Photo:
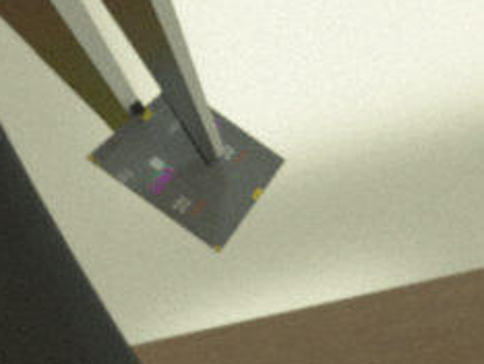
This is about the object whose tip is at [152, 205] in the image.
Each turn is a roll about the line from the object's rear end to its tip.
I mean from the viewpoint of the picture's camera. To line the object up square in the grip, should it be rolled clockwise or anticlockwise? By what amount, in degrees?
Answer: clockwise, 25°
